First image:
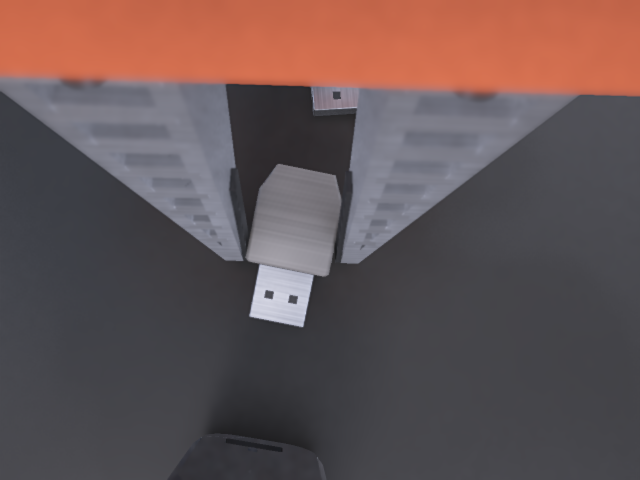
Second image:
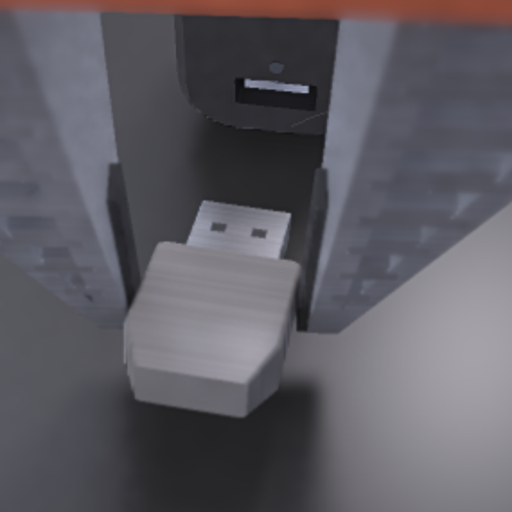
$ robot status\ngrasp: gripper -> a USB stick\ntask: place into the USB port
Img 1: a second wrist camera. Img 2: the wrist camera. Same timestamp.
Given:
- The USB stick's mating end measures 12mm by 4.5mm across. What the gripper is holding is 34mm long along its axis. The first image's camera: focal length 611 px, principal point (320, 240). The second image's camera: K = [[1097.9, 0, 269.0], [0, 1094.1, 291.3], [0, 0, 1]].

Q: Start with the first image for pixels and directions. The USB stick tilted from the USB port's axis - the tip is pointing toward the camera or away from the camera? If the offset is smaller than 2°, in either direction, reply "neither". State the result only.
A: away
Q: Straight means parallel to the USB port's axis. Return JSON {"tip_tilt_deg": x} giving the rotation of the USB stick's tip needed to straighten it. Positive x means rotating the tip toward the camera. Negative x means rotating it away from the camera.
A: {"tip_tilt_deg": 9.8}
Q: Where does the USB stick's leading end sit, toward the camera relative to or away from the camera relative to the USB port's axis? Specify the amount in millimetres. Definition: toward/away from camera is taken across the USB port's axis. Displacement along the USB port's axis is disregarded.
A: 0.0 mm
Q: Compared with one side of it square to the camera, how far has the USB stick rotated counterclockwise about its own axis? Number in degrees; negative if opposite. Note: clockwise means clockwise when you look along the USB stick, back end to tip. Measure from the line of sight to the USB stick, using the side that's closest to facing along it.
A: -1.9
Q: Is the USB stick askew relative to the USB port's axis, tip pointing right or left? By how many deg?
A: left, 1.0°
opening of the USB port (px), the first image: (254, 445)
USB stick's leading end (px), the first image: (276, 320)
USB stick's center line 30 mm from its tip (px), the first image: (303, 186)
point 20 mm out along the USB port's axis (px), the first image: (271, 351)
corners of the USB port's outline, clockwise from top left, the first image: (226, 438), (282, 447), (282, 452), (224, 442)
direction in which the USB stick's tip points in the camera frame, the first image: [-0.20, 0.98, 0.04]
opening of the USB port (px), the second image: (275, 94)
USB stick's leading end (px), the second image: (246, 219)
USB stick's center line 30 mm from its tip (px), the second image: (197, 369)
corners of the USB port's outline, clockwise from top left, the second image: (234, 77), (317, 85), (315, 111), (235, 102)
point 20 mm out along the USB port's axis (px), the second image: (254, 185)
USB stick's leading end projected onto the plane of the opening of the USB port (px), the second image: (275, 94)
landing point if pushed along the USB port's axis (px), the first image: (254, 445)
